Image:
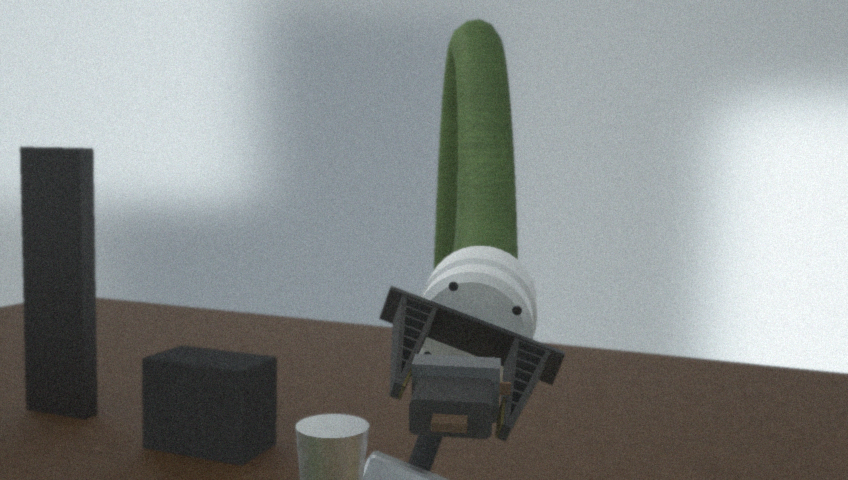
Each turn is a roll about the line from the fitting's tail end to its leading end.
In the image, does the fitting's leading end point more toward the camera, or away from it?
toward

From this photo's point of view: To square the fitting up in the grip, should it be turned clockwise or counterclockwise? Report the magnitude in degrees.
clockwise, 19°

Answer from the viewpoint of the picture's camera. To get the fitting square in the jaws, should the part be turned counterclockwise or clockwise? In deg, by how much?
clockwise, 19°

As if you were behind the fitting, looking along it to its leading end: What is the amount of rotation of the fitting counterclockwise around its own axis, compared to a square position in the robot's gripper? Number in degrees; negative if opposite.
-19

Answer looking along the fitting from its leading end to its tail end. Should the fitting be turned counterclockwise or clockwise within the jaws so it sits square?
clockwise
